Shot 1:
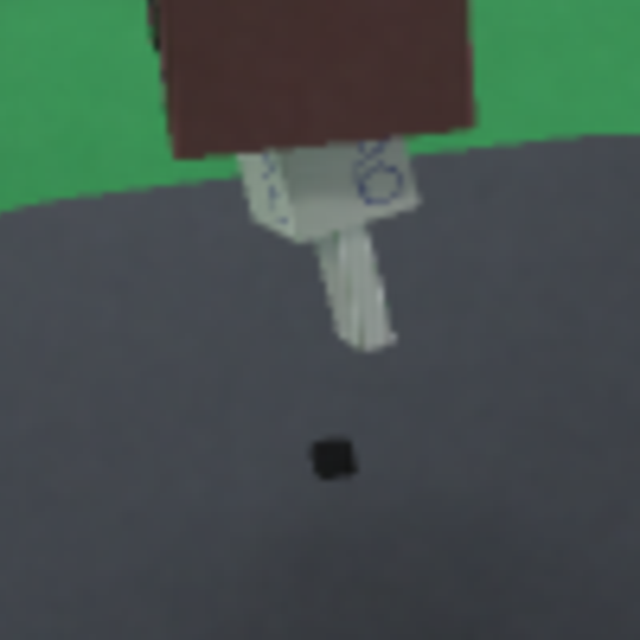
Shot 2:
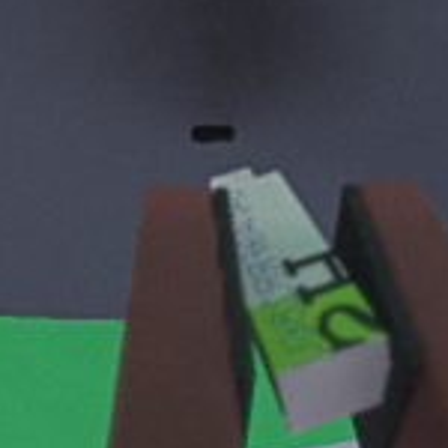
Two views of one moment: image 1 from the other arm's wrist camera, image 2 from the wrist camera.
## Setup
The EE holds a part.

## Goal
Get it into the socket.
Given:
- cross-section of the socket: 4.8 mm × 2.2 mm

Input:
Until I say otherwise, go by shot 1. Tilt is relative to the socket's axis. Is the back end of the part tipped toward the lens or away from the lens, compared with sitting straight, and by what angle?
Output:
Away from the lens, 7°
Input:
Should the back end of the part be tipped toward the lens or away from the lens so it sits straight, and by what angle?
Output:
Toward the lens, 7°
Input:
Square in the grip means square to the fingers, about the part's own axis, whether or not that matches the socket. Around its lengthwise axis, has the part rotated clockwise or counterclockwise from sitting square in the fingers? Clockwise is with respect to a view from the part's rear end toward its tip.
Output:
Counterclockwise
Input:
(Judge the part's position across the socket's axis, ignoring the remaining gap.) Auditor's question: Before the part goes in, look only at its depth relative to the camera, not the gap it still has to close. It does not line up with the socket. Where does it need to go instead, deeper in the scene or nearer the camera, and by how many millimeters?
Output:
Nearer the camera, 2 mm
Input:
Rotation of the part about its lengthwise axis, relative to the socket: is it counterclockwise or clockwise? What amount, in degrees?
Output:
Counterclockwise, 14°
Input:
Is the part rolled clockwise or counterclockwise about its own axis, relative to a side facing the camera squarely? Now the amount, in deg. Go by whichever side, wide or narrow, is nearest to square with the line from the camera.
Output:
Hard to tell from this view: probably between 3° clockwise and 31° counterclockwise. I'd look again from closer, or from another side.
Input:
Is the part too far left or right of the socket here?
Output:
right
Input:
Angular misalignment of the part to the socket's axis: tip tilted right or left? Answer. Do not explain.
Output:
Right
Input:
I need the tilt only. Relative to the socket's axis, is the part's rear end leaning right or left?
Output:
Left
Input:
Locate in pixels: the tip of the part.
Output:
(366, 338)
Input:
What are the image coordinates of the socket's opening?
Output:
(333, 458)
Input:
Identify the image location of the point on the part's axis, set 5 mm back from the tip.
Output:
(343, 244)
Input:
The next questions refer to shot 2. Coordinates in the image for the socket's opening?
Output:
(213, 134)
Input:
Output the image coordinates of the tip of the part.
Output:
(231, 180)
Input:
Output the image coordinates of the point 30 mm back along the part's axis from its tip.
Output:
(328, 368)
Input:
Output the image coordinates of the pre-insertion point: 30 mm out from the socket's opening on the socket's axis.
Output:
(241, 335)
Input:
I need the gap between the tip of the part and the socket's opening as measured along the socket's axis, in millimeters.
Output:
6 mm
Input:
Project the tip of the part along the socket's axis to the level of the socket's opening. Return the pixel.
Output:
(226, 152)
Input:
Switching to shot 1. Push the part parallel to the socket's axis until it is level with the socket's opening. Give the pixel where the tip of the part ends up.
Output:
(375, 440)
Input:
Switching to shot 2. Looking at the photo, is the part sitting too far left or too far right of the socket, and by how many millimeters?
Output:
Too far right, 1 mm
